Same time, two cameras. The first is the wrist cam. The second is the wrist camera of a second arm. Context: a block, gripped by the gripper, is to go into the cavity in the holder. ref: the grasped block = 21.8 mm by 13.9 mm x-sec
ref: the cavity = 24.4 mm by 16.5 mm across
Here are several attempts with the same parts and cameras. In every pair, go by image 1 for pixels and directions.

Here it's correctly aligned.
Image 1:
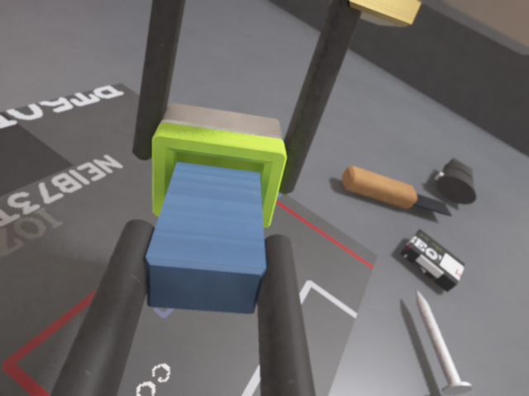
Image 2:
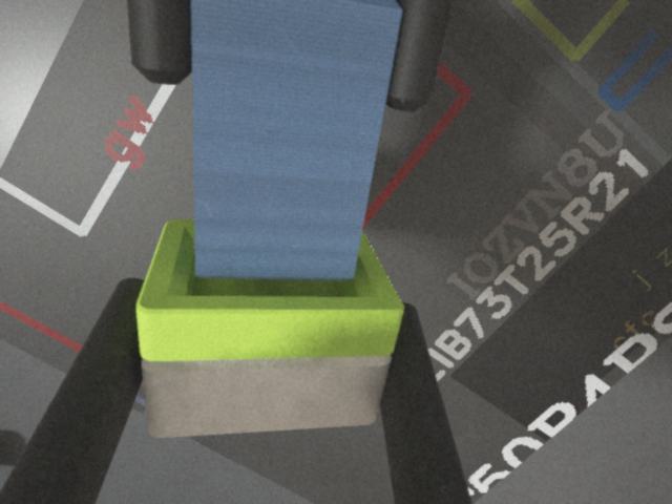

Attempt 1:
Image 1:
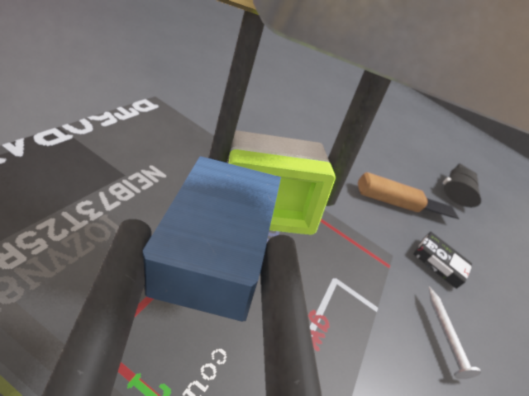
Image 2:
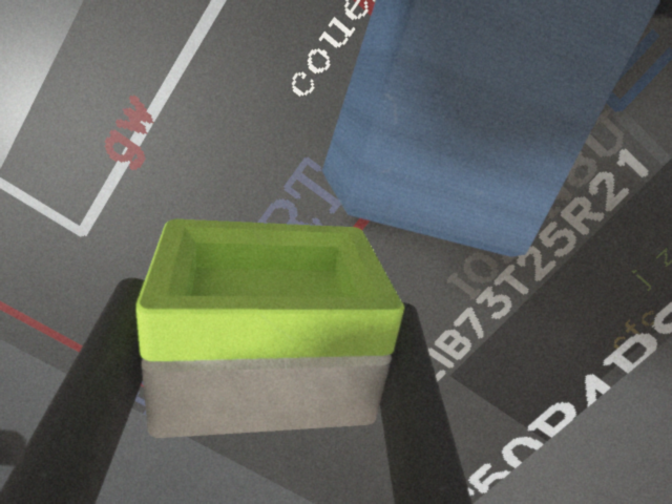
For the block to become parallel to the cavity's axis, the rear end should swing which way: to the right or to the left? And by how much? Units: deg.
right, 12°

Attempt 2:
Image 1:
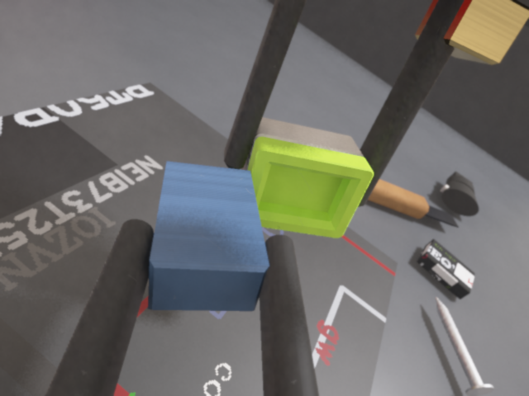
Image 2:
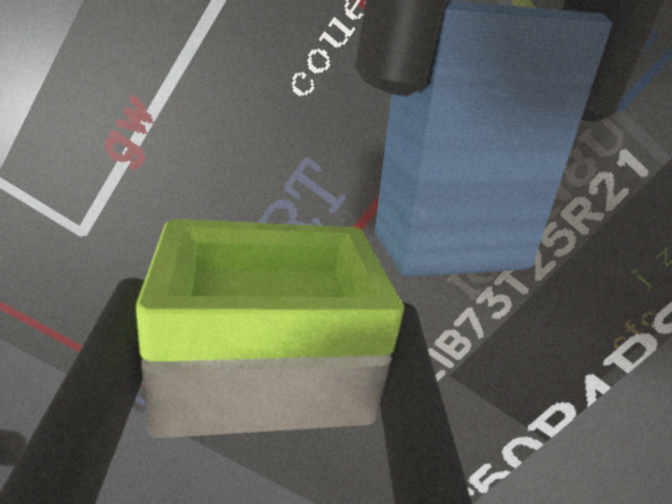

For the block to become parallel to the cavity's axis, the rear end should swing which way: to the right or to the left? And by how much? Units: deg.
left, 4°

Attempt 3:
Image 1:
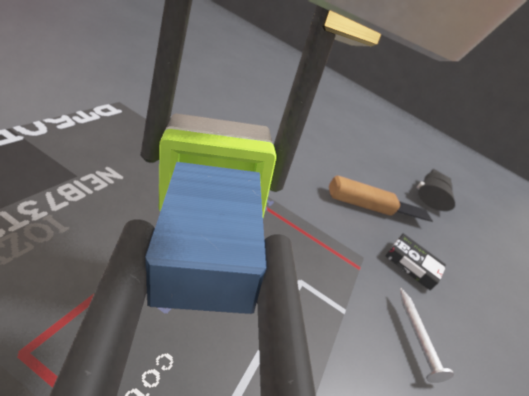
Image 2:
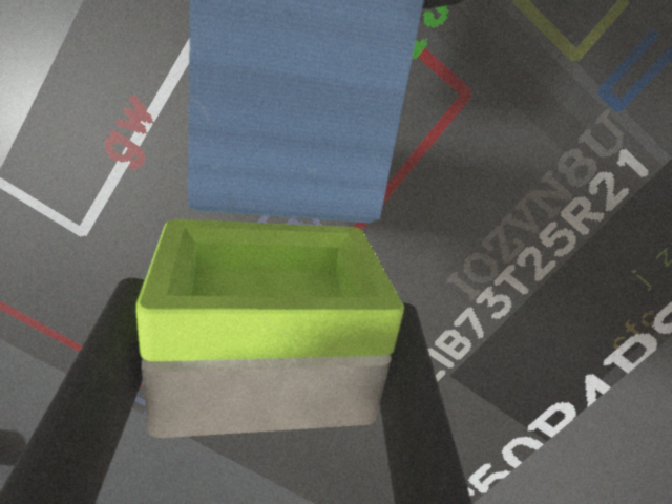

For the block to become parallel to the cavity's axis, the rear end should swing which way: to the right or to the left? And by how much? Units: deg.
right, 1°

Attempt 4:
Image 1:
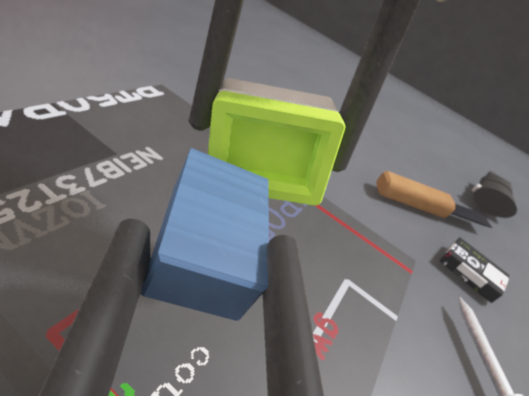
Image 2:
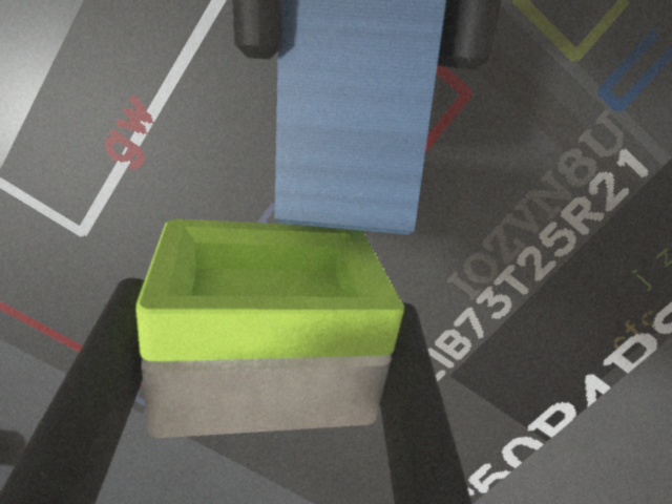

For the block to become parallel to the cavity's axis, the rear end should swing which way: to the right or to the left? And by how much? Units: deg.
left, 2°
